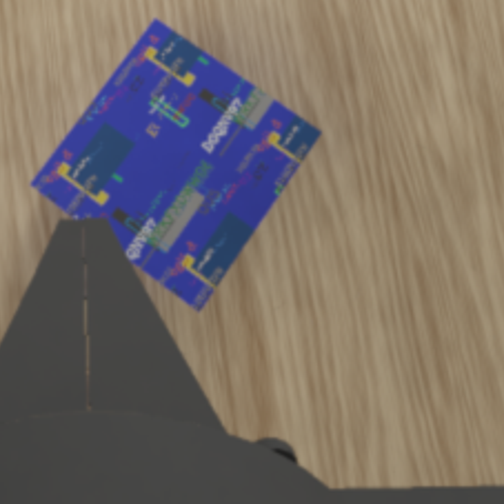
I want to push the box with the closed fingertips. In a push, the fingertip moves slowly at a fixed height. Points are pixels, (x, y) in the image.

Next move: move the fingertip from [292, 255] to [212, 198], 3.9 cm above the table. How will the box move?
It slides along with almost no turn.

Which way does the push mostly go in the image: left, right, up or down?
left
